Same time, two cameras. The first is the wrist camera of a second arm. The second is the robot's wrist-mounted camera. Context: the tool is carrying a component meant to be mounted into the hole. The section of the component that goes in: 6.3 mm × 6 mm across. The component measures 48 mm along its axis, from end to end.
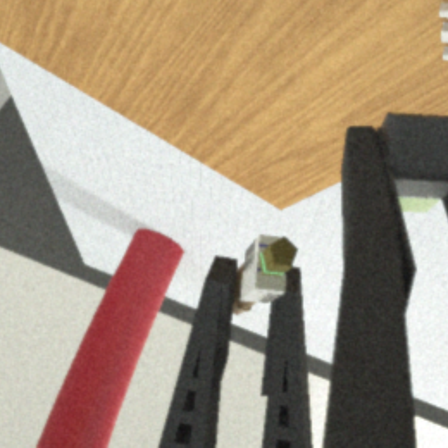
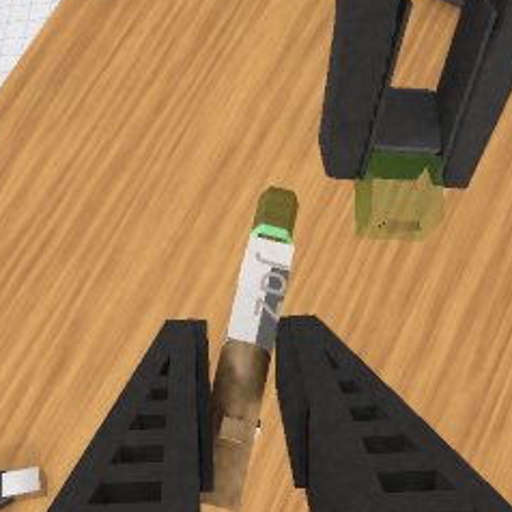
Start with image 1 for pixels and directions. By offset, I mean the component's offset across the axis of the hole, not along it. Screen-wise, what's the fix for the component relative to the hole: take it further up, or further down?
Take it further up on the screen.
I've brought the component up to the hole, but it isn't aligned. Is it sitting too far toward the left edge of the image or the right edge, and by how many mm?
The left edge, 23.6 mm
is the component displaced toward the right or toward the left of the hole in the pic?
toward the left
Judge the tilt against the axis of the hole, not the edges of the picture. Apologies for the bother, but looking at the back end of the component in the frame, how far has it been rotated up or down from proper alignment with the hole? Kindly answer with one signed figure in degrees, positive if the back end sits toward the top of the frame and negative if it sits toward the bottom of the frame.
-3°
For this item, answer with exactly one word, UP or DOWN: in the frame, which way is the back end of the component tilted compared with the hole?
DOWN
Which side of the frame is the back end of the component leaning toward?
Left
